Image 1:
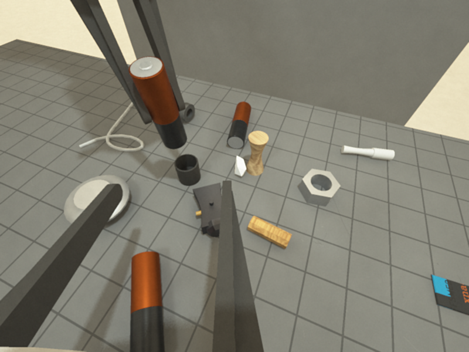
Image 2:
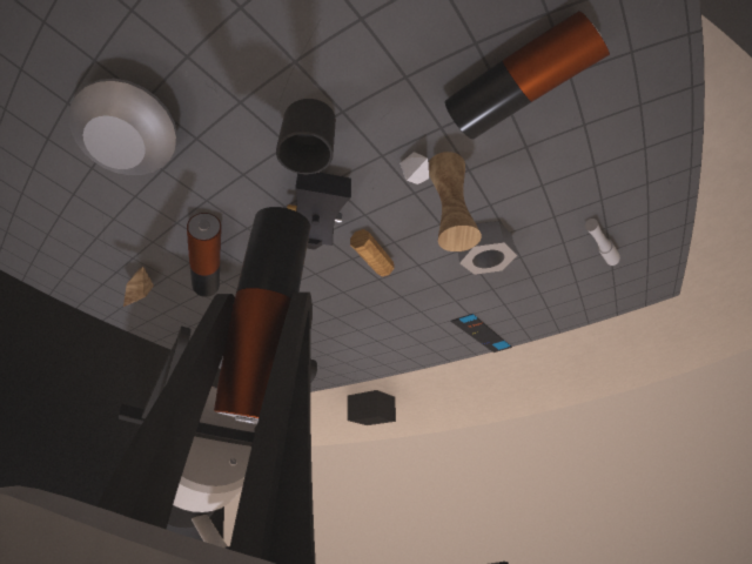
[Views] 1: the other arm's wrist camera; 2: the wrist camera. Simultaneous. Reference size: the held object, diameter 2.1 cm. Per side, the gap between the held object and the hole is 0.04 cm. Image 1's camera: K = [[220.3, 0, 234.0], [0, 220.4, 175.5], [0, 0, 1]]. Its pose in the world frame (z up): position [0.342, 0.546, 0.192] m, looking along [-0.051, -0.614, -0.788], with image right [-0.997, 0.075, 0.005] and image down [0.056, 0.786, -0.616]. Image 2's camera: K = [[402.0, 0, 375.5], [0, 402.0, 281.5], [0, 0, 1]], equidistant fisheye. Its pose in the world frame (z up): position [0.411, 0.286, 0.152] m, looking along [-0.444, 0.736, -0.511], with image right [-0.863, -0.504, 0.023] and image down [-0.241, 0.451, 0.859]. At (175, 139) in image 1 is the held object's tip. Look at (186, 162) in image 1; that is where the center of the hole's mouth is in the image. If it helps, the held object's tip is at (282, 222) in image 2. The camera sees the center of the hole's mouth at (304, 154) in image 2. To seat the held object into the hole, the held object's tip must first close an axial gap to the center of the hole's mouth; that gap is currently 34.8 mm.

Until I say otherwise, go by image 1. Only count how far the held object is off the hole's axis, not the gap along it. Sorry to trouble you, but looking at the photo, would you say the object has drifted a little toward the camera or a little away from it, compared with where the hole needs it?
toward
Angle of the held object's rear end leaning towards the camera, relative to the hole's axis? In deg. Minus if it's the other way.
8
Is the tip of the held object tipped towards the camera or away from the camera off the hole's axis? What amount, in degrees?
Away, 8 degrees
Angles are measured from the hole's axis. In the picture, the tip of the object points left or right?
right
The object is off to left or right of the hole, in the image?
Left
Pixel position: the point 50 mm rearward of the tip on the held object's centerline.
(156, 93)
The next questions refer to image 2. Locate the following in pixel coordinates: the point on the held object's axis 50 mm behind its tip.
(256, 356)
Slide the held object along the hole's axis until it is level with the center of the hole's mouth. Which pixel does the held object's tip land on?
(292, 158)
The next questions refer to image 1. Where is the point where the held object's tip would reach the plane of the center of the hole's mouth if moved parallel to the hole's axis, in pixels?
(182, 165)
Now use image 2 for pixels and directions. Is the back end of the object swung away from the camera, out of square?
Yes
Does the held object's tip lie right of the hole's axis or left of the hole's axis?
Left
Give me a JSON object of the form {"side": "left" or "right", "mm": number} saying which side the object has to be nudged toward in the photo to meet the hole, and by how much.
{"side": "right", "mm": 4.4}
